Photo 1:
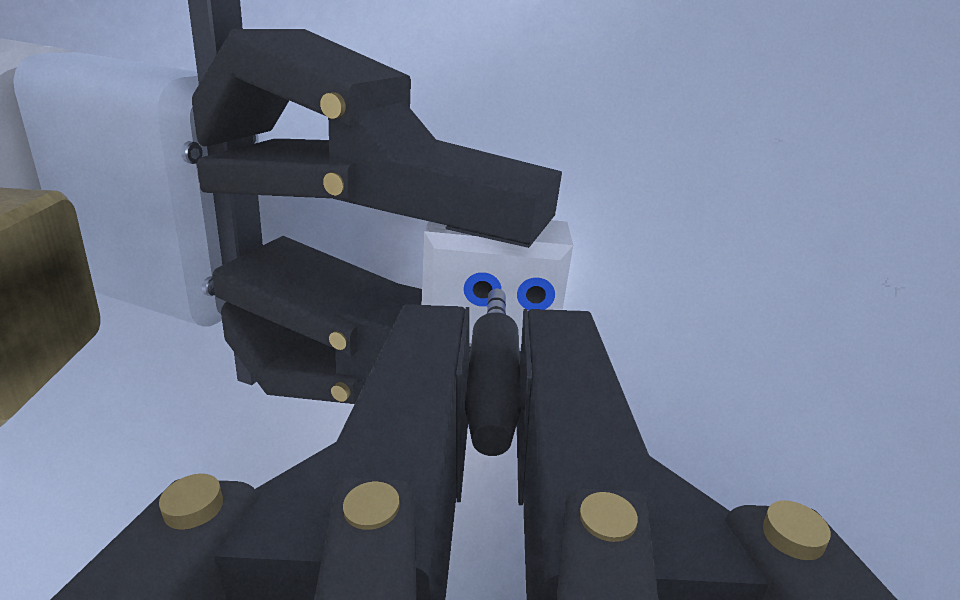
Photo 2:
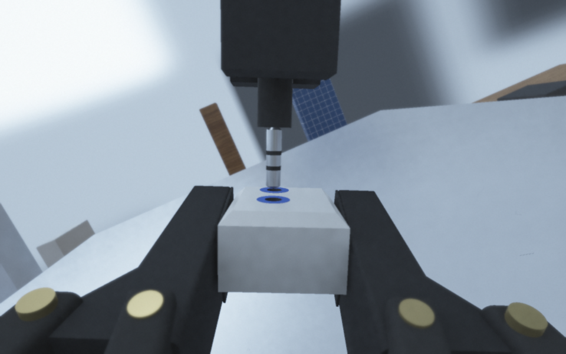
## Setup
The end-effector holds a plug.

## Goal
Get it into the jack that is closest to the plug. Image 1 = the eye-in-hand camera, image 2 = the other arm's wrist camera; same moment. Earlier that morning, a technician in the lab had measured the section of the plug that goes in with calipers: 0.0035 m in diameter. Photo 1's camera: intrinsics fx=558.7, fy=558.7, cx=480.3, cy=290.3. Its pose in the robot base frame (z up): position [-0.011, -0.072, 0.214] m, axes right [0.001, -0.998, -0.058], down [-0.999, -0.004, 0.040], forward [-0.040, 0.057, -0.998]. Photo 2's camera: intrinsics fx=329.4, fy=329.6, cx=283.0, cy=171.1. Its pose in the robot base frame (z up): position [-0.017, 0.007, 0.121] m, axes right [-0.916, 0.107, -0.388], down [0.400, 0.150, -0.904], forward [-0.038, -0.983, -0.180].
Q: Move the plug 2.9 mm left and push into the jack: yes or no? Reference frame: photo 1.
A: Yes. It's already straight, so go ahead.
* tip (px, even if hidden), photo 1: (496, 295)
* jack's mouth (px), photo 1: (482, 289)
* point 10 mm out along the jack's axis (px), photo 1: (479, 314)
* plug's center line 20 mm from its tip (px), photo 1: (494, 351)
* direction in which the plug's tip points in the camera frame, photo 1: [0.04, -0.45, 0.89]
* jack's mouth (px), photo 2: (273, 199)
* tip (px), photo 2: (273, 187)
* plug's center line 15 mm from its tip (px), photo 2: (274, 123)
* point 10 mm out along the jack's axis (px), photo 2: (274, 155)
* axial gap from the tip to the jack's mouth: 2.2 mm
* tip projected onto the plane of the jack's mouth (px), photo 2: (272, 196)
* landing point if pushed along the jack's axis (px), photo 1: (497, 290)
